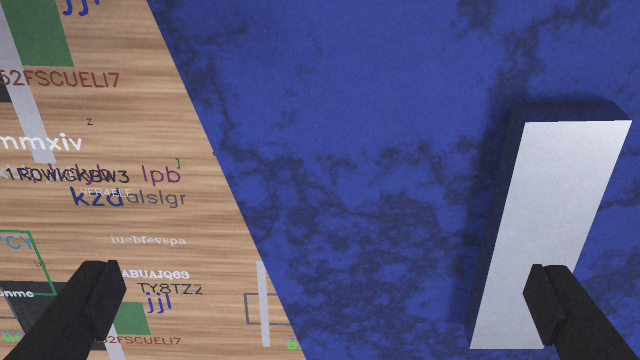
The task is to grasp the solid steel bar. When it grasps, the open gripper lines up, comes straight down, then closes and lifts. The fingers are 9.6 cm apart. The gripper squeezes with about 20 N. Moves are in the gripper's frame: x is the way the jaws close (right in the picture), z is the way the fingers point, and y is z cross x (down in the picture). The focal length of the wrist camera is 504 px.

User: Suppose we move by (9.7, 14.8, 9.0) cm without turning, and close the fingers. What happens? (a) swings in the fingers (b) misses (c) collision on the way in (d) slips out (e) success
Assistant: b

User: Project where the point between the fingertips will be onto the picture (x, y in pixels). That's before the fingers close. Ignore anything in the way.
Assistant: (498, 340)
